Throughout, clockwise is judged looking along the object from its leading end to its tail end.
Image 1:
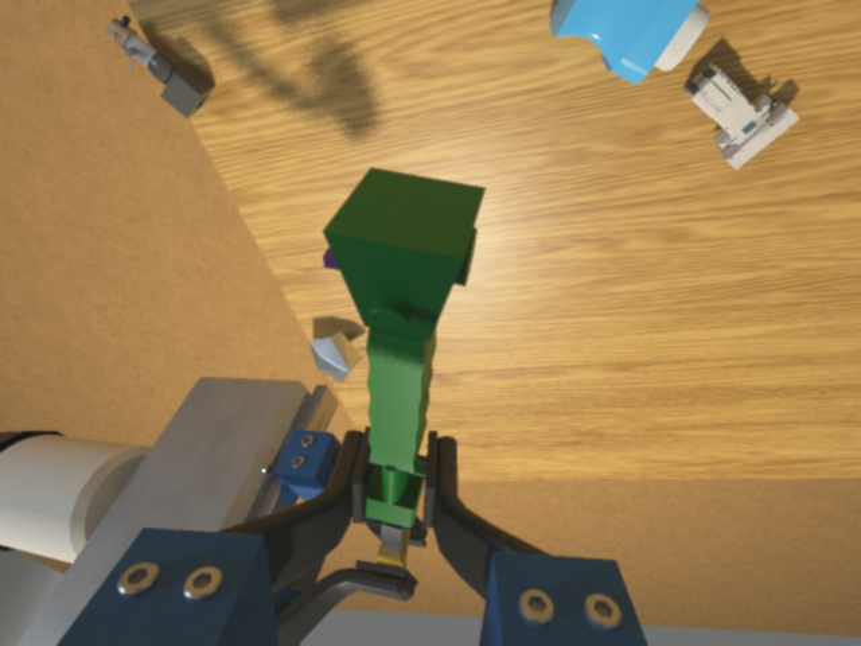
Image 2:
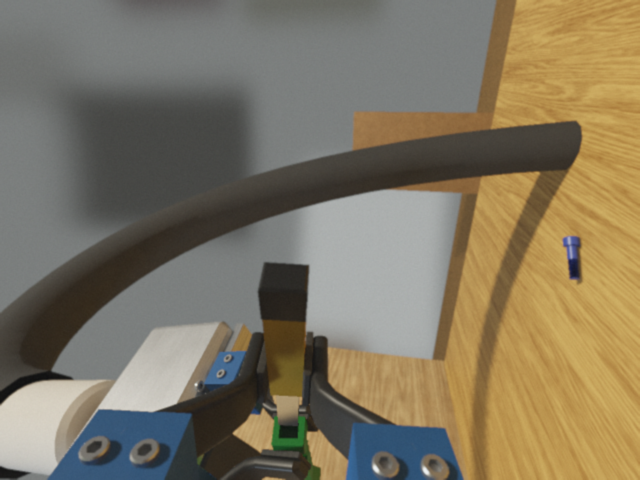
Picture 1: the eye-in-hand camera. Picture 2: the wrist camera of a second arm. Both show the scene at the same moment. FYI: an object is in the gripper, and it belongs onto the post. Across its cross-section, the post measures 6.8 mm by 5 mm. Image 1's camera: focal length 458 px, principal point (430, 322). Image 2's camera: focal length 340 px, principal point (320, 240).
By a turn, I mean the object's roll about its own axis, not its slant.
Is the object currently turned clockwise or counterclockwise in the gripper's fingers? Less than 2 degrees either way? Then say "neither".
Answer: Counterclockwise
